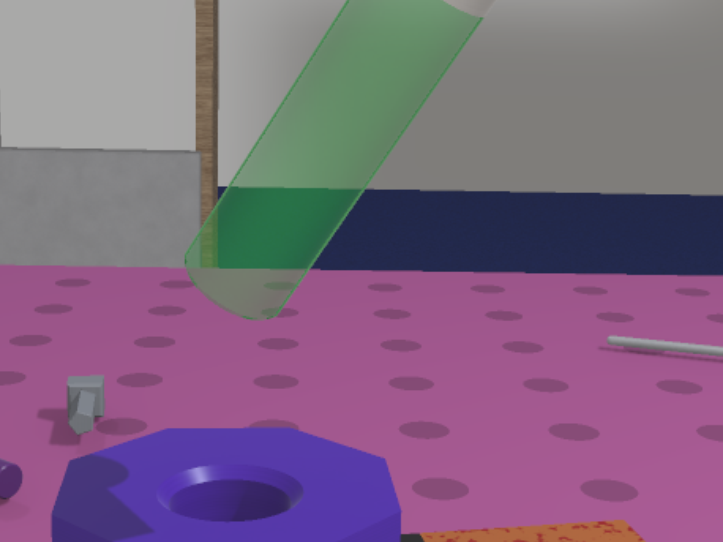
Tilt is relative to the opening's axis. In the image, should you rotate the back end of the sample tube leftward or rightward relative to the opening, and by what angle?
Leftward, 29°
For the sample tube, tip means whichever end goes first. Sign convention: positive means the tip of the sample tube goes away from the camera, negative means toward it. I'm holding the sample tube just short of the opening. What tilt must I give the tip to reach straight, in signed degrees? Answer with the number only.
-18
